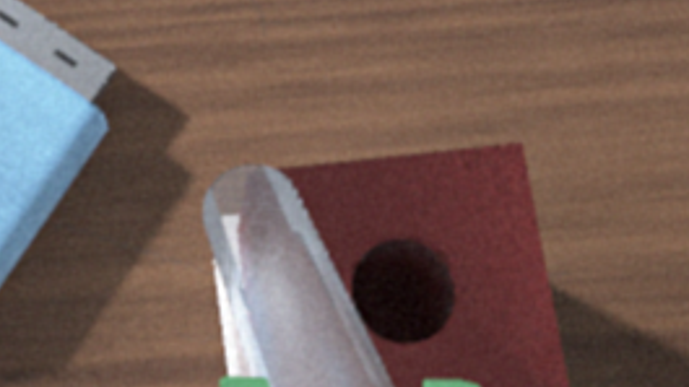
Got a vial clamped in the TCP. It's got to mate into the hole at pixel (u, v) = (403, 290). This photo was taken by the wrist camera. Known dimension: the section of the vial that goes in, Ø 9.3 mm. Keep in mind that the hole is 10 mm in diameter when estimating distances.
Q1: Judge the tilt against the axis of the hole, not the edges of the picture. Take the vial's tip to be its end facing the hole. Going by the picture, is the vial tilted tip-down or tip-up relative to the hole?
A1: tip-up
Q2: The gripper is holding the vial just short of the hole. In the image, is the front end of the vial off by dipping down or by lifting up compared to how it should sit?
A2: up
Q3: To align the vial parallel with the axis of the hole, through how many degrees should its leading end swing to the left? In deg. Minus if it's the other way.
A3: -4
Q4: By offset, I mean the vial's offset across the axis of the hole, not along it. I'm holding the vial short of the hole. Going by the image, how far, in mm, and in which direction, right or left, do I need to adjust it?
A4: 14.6 mm, right
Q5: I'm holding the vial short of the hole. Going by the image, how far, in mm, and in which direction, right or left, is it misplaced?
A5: 14.6 mm, left
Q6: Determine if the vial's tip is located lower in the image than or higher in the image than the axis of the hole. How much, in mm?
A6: Higher, 6.6 mm
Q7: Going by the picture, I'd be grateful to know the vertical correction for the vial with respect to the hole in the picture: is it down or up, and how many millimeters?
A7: Down, 6.6 mm
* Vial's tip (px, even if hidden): (250, 209)
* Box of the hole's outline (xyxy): [351, 238, 456, 344]
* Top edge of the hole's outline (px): (399, 238)
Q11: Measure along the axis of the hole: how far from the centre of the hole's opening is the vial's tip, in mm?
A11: Can't tell exactly from nearly end-on: about 6 to 27 mm. A side view would settle it.
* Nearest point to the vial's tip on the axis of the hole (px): (413, 279)
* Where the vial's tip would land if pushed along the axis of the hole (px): (247, 223)
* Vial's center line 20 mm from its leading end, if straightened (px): (258, 172)
